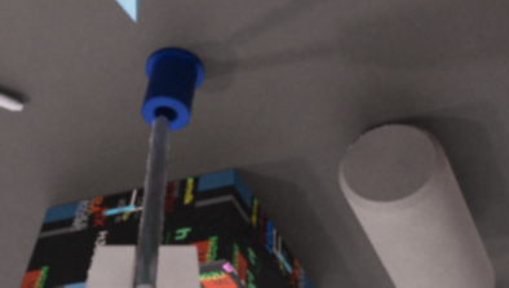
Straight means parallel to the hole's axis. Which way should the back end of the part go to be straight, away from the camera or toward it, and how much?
Away from the camera, 20 degrees.

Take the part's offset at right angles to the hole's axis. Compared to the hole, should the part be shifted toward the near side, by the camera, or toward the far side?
Toward the far side, 3.7 mm.

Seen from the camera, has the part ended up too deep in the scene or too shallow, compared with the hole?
Too shallow

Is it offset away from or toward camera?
Toward

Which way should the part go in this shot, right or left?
It should go right.

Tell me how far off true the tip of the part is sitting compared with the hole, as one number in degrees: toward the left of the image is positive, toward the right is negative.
3°

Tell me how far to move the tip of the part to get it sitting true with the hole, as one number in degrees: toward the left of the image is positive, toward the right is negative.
-3°

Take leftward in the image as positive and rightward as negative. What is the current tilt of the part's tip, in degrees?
3°
